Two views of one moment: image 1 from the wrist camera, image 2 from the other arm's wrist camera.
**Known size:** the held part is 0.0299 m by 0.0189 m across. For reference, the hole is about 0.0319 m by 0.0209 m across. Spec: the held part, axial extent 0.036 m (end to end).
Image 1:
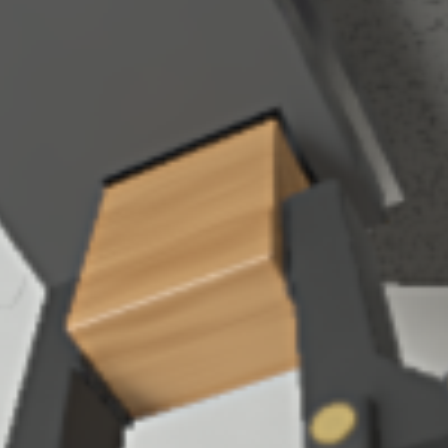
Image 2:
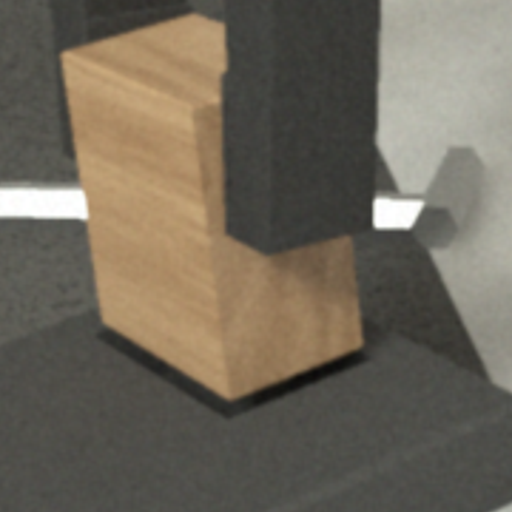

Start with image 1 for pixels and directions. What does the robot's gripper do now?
It's lined up and straight, so push it straight in.
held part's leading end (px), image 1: (215, 200)
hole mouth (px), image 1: (216, 194)
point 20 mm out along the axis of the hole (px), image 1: (208, 266)
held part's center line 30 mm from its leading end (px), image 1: (201, 316)
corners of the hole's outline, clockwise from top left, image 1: (100, 180), (278, 105), (332, 210), (161, 275)
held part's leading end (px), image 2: (229, 336)
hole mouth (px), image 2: (229, 346)
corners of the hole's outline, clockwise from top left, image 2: (92, 335), (230, 283), (374, 358), (227, 419)
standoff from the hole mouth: 1.4 mm
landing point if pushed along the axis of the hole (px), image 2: (230, 346)
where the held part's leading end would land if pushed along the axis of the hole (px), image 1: (215, 195)
